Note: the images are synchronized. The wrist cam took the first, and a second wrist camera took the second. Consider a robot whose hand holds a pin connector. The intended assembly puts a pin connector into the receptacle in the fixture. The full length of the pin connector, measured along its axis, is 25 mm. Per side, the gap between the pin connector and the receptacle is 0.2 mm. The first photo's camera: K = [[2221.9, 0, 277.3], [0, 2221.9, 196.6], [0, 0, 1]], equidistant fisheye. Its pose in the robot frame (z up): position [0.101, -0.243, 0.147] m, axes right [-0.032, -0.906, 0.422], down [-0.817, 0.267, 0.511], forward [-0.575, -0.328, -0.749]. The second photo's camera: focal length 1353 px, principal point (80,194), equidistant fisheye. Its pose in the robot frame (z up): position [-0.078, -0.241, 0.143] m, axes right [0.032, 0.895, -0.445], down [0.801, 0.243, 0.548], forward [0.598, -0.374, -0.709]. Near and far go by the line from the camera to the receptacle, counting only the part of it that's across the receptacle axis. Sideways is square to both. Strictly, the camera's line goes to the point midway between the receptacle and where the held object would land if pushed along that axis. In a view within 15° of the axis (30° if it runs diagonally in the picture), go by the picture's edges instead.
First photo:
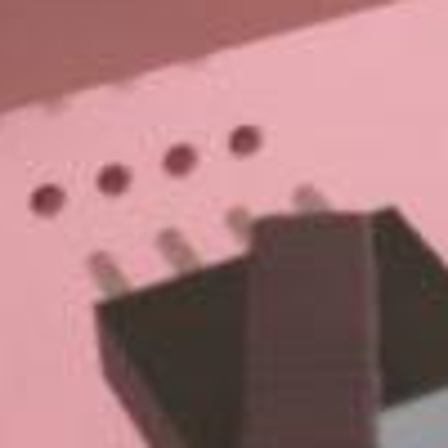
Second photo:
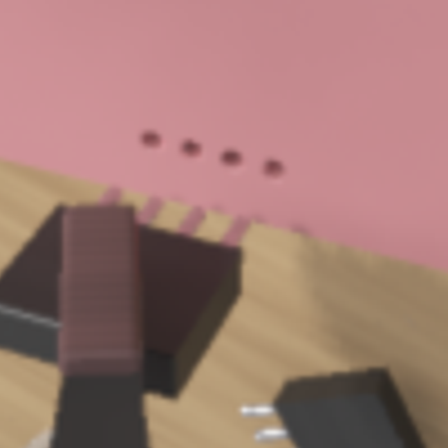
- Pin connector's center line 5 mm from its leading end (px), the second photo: (159,233)
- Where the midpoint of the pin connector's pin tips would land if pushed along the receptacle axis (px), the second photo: (209,162)
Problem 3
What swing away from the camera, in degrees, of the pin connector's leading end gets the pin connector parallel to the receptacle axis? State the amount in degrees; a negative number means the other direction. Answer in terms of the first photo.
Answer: 0
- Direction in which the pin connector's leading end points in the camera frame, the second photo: [0.45, -0.55, 0.71]
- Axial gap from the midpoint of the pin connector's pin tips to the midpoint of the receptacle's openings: 9.5 mm
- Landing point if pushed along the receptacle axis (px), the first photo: (149,158)
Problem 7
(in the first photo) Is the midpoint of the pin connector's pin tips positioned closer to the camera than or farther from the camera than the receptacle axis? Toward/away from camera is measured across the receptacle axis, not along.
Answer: Closer
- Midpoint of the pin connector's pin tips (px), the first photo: (202,228)
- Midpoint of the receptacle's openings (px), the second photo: (212,155)
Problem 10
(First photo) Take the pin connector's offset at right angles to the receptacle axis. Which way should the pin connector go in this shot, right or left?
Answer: It should go left.
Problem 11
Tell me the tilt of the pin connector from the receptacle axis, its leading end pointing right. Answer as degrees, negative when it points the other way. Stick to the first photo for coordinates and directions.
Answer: 0
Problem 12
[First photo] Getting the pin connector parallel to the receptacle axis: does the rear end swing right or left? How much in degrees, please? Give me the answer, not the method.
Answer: 0°
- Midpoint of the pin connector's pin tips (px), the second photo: (177,207)
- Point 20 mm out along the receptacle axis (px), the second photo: (140,256)
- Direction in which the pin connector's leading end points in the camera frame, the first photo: [-0.42, -0.51, 0.75]
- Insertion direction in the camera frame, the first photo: [-0.42, -0.51, 0.75]
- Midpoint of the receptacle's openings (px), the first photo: (146,171)
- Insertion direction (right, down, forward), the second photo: [0.45, -0.55, 0.71]
